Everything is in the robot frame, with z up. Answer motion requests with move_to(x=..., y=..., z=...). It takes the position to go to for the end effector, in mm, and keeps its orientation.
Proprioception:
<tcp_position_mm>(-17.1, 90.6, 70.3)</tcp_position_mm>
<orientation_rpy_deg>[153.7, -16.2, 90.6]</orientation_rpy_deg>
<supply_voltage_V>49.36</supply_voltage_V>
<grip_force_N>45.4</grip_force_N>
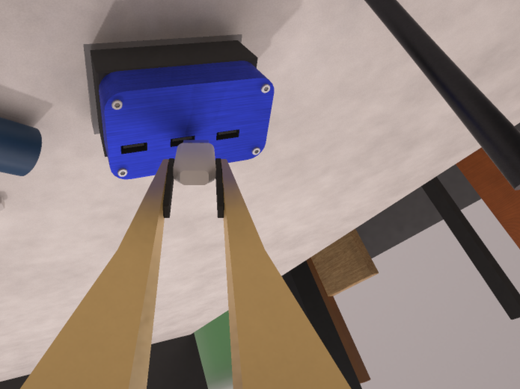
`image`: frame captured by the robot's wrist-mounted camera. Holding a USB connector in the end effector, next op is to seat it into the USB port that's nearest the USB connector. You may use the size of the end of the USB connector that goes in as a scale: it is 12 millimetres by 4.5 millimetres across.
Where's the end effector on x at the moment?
-17.1
